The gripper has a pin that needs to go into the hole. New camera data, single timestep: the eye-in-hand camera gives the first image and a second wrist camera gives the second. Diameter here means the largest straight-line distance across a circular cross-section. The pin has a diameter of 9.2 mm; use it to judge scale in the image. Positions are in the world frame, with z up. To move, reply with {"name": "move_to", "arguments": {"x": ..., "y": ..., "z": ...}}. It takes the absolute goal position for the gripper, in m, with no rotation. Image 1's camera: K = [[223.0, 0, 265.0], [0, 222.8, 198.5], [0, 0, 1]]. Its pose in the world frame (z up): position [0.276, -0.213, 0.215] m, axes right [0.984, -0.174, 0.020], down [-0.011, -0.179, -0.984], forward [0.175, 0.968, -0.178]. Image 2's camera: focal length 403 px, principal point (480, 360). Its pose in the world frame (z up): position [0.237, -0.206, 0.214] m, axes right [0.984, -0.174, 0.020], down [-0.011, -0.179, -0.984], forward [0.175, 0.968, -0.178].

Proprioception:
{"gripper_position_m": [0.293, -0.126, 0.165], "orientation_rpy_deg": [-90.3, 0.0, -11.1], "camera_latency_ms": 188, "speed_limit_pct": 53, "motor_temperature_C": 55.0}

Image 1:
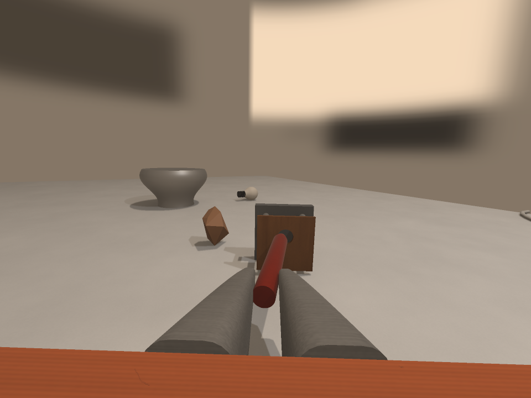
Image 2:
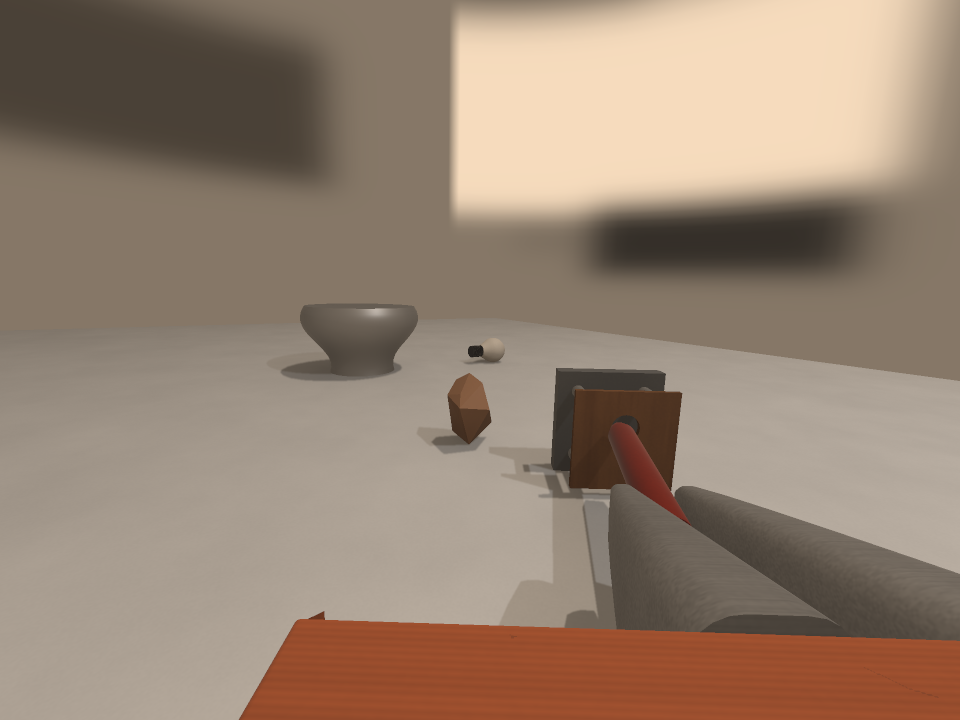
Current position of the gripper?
[0.293, -0.126, 0.165]
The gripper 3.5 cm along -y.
{"name": "move_to", "arguments": {"x": 0.293, "y": -0.161, "z": 0.165}}
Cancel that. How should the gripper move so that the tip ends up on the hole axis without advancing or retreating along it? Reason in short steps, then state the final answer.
Now at [0.293, -0.126, 0.165]
Move by [0.003, -0.001, 0.000]
x: 0.293 + 0.003 = 0.296
y: -0.126 - 0.001 = -0.127
z: 0.165 + 0.000 = 0.165
Answer: {"name": "move_to", "arguments": {"x": 0.296, "y": -0.127, "z": 0.165}}
